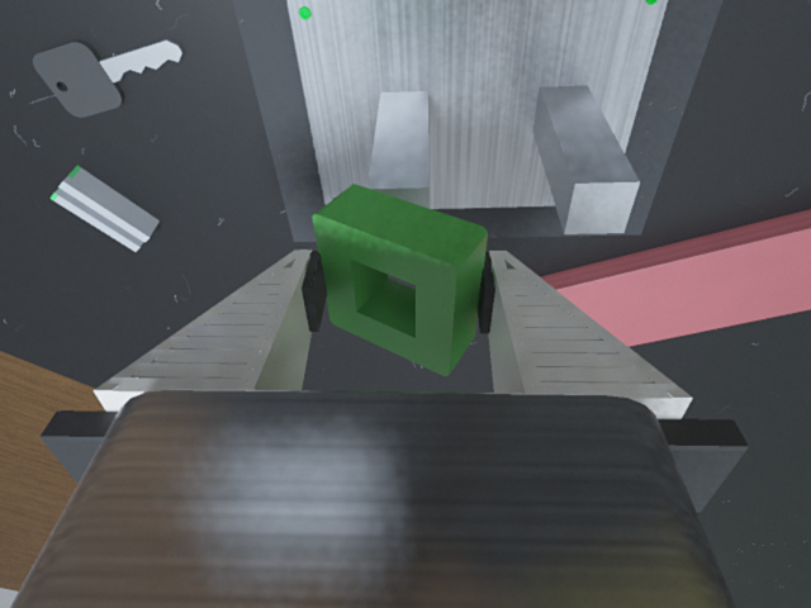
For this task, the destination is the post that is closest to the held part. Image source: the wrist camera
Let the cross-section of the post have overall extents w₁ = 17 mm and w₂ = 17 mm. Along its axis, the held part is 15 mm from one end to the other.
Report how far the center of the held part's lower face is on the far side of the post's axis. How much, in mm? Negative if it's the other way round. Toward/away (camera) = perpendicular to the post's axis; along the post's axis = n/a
1.3

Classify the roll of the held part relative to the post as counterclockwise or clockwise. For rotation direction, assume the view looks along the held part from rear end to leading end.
Clockwise

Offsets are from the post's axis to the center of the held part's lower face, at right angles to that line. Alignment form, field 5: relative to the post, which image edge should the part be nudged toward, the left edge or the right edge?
Left edge

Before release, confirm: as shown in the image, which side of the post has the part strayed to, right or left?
Right

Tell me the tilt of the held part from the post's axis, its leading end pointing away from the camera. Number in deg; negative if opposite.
-1

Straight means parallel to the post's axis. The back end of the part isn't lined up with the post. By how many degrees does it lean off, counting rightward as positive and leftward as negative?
-30°

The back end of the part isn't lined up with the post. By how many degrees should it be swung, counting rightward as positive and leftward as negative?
+30°

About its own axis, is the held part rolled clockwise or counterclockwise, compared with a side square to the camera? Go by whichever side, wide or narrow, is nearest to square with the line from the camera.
Counterclockwise

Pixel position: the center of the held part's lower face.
(415, 264)

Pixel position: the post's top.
(399, 214)

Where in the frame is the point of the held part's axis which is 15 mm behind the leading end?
(383, 299)

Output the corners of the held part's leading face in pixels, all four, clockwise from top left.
(350, 181), (489, 227), (475, 339), (361, 291)

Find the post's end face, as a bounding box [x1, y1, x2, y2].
[367, 187, 430, 238]

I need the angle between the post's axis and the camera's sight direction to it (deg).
36°

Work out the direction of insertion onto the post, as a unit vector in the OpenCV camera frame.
[0.03, -0.71, 0.70]

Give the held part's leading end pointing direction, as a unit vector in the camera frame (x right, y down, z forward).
[0.52, -0.61, 0.60]

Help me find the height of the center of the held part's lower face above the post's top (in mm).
20.0 mm

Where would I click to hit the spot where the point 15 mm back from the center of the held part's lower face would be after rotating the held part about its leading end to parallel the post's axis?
(414, 305)

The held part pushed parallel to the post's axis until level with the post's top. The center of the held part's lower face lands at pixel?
(416, 218)
